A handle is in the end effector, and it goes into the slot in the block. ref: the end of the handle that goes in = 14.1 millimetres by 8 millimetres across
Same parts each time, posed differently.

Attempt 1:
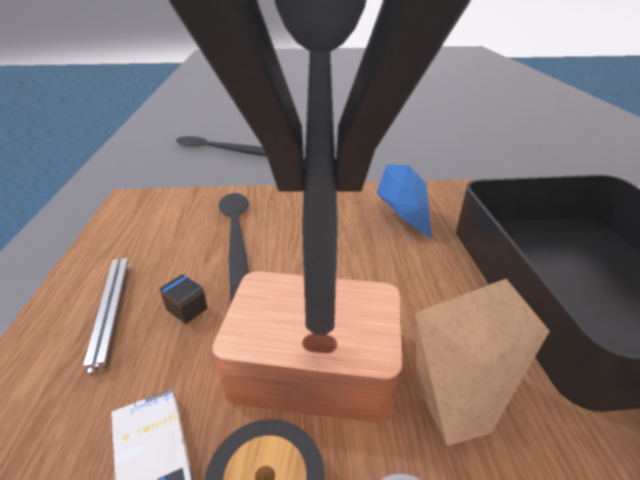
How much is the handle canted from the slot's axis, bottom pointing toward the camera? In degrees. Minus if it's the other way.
0

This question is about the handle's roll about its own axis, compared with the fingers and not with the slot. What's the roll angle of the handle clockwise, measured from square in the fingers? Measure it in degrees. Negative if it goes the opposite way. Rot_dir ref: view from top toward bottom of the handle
8

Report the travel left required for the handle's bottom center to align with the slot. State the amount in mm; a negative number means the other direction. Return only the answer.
0.1

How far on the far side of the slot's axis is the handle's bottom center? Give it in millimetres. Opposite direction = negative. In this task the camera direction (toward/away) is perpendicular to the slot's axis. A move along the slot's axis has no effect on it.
0.5
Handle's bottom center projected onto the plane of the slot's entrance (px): [319, 342]

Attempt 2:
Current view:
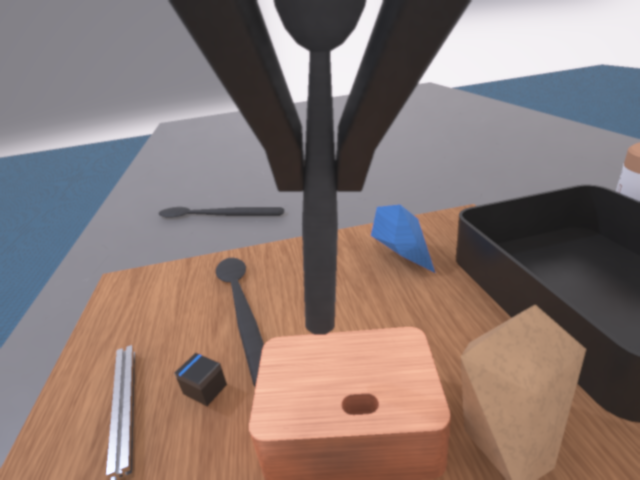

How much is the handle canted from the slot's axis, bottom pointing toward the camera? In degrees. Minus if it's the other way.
-6

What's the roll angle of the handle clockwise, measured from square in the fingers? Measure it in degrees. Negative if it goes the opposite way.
0

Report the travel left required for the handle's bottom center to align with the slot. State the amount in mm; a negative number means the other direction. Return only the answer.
-14.8

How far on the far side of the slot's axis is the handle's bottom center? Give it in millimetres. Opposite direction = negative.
20.9
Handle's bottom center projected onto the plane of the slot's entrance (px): [325, 372]
